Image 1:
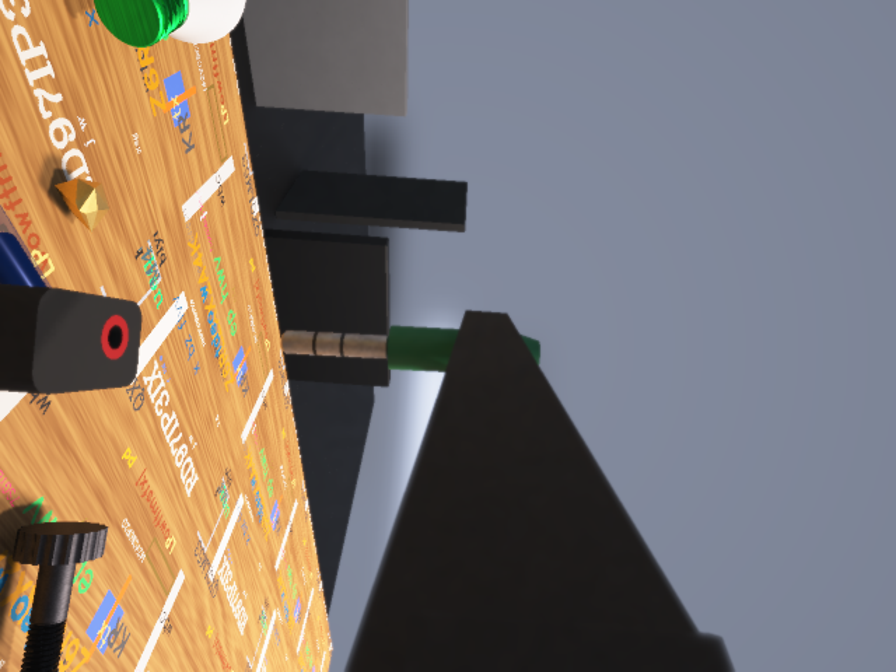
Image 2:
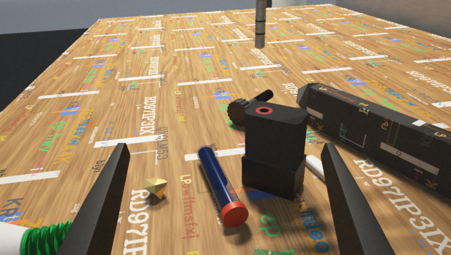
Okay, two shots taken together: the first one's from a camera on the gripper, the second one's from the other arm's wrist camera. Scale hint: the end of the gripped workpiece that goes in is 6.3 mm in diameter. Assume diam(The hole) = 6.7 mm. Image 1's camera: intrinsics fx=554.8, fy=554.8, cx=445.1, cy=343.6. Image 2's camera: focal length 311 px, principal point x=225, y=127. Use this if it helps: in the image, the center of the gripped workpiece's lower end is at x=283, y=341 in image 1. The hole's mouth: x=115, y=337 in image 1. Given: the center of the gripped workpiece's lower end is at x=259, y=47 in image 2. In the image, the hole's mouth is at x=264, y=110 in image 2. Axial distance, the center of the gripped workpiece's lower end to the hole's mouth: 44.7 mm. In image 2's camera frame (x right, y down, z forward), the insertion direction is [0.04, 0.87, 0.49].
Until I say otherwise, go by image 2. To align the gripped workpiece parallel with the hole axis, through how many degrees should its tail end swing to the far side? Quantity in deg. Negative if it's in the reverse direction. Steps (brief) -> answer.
If it were straight, the gripped workpiece would be seen about 75° from end-on
It's seen about 73° from end-on
Its tail end leans 75 - 73 = 2° to the near side, so its tip points to the far side
Answer: 2
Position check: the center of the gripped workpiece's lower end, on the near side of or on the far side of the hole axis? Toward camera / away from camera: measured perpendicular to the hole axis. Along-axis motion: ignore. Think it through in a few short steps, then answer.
Image 2: tip at x=259, y=47, hole at x=264, y=110
Image 1: tip at x=283, y=341, hole at x=115, y=337
Let g be the gap along the axis, d the offset away from image 2's camera, and s the offset to the right in image 2
s ≈ -4.0 mm
In image 2 it looks 39.8 mm out along the axis: 0.9 g + 0.44 d = 39.8
In image 1 it looks -2.2 mm across the axis (down is positive): 0.91 d + 0.41 s = -2.2
Solving: g = 44.5 mm, d = -0.6 mm
Answer: near side
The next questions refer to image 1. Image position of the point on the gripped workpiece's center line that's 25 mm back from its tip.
x=372, y=346
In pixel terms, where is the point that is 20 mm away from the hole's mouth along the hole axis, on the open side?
x=188, y=342
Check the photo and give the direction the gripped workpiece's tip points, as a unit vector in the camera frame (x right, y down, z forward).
[-1.00, -0.05, 0.03]
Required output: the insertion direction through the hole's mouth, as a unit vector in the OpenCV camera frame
[-1.00, -0.07, 0.01]
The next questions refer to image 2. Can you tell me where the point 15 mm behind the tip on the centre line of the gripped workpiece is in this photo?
x=260, y=23
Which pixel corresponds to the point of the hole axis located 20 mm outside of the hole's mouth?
x=264, y=83
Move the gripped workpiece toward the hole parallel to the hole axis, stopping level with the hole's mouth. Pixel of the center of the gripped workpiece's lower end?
x=258, y=110
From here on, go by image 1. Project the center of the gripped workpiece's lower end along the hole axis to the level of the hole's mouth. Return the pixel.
x=123, y=329
